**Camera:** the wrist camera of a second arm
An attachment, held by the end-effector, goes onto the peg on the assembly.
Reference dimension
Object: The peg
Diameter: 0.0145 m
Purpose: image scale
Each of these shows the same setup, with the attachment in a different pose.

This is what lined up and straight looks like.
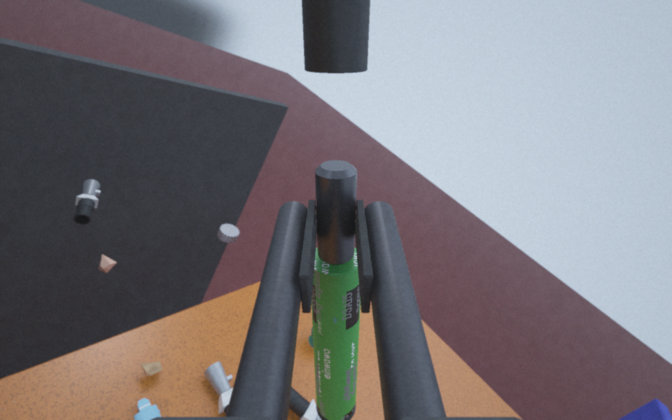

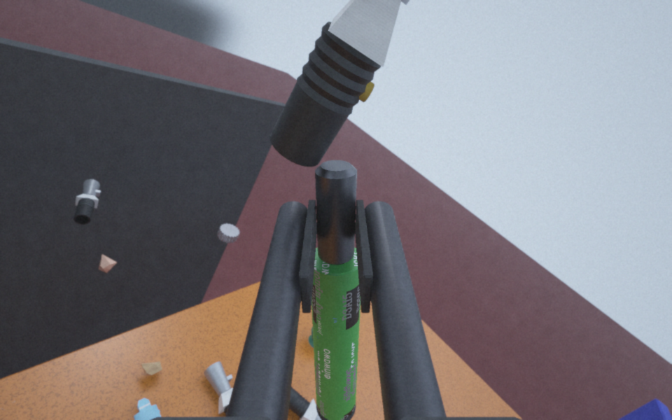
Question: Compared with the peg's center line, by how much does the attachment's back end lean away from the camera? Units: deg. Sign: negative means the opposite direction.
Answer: -11

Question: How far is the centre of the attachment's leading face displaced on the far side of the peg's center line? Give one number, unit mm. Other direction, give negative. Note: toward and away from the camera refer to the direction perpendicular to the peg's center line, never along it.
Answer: +3

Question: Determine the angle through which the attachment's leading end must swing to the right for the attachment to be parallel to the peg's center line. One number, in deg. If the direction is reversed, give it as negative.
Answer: +30

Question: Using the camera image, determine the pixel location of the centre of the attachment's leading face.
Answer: x=295, y=149

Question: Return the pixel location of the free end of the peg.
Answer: x=335, y=165

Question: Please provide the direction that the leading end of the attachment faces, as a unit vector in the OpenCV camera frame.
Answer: [-0.51, 0.68, 0.53]

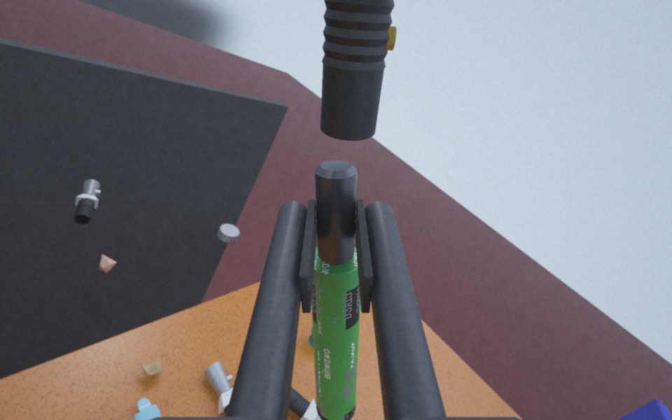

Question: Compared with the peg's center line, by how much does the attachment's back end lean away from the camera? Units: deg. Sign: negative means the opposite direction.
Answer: -6

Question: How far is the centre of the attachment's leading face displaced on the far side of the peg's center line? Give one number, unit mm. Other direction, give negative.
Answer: +5

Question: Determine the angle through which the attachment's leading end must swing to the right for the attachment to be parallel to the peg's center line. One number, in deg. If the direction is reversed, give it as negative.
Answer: +4

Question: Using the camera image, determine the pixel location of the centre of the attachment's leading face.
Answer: x=347, y=130

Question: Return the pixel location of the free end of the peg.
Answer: x=335, y=165

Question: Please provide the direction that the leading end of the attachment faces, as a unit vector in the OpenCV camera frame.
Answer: [-0.07, 0.82, 0.57]

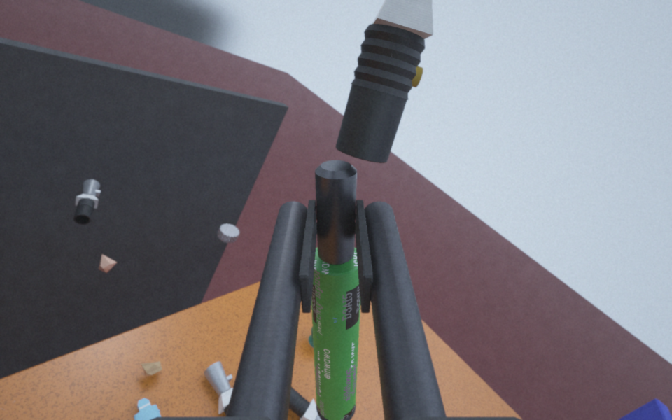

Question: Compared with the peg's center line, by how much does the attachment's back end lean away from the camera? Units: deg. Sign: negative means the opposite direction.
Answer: +8

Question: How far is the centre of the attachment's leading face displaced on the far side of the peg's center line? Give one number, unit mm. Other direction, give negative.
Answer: +4

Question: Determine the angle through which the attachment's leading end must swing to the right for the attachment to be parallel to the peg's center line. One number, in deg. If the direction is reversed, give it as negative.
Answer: +14

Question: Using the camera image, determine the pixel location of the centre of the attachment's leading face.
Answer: x=361, y=154

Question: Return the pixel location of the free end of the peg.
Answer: x=335, y=165

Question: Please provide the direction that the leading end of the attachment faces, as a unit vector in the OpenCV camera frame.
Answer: [-0.25, 0.90, 0.34]

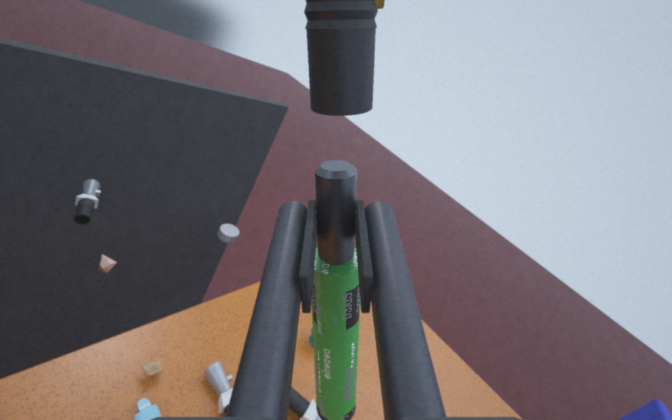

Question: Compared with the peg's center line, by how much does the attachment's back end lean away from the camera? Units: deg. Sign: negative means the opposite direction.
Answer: -2

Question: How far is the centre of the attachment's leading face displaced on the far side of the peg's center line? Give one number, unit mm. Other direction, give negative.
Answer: -4

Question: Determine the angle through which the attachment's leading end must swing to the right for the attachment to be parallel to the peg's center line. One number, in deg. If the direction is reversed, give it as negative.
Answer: -1

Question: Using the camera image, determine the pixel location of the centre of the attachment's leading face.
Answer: x=341, y=108

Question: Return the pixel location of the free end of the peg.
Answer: x=335, y=165

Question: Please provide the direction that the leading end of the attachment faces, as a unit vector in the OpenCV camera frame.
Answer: [0.02, 0.86, 0.51]

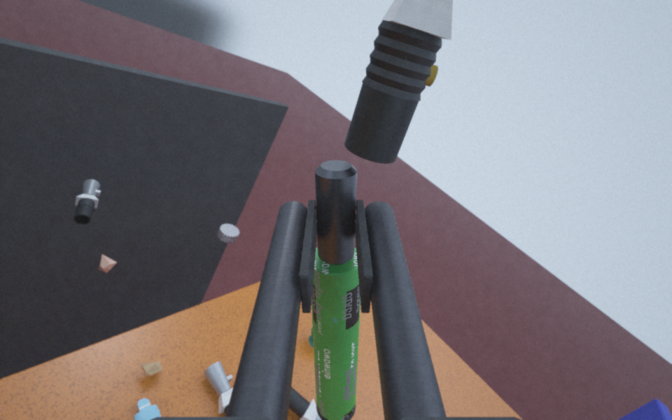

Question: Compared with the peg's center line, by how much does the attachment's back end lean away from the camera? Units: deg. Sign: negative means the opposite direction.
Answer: -1

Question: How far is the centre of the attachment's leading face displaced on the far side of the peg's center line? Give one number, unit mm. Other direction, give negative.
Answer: +4

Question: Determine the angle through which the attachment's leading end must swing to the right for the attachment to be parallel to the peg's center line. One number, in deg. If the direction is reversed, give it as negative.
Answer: +16

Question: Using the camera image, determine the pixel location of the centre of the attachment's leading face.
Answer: x=369, y=151

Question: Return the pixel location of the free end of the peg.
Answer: x=335, y=165

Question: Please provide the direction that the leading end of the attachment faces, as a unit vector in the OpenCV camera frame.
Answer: [-0.27, 0.83, 0.49]

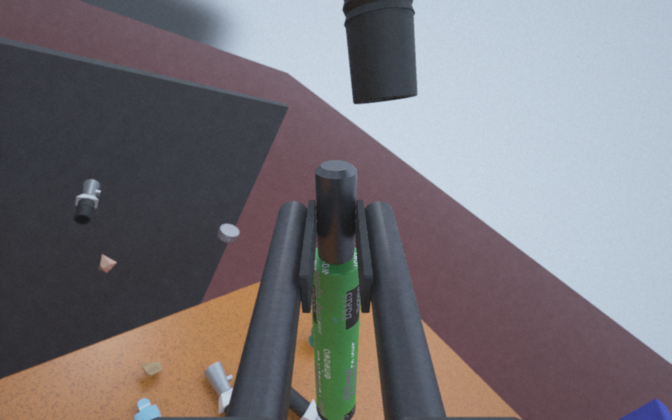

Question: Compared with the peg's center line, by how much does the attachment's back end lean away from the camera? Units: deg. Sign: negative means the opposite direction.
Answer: +13

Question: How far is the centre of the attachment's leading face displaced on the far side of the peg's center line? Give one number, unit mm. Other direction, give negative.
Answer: -5

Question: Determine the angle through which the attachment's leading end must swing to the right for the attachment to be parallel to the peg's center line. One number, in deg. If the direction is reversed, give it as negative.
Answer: -8

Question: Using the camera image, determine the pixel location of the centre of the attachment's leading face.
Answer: x=384, y=100

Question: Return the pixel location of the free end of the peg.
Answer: x=335, y=165

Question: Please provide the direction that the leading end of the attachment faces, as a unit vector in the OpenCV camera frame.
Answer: [0.12, 0.96, 0.26]

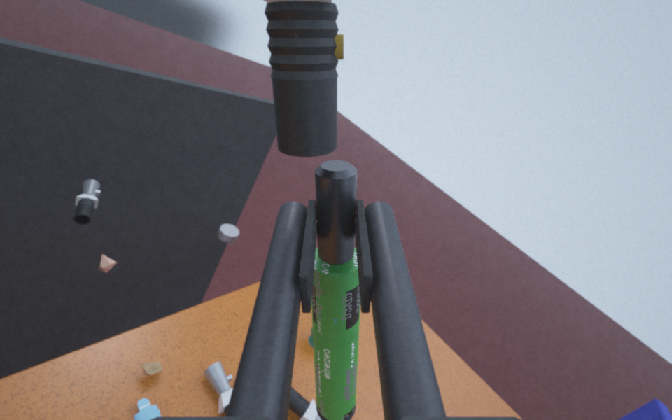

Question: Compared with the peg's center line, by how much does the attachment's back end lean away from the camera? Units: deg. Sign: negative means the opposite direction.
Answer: 0

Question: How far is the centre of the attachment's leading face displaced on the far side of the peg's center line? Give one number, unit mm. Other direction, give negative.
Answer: -4

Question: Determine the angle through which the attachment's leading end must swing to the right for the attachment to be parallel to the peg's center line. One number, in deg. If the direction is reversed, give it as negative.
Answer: 0

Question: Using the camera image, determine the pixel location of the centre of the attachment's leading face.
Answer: x=307, y=147

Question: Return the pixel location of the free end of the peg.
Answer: x=335, y=165

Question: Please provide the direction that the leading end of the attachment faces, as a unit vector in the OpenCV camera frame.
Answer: [0.00, 0.88, 0.48]
